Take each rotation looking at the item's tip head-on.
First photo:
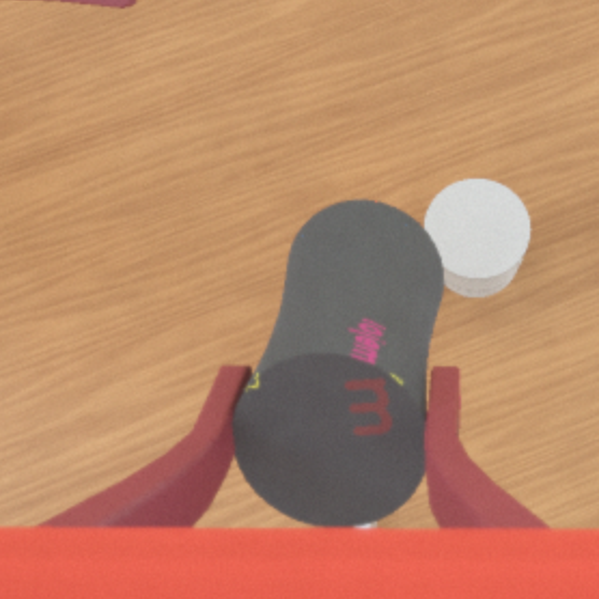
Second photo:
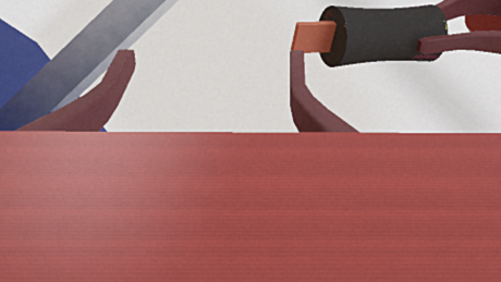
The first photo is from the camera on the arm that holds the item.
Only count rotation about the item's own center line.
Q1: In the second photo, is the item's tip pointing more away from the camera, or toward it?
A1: toward
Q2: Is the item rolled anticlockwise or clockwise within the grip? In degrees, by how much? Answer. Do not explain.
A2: 6° clockwise
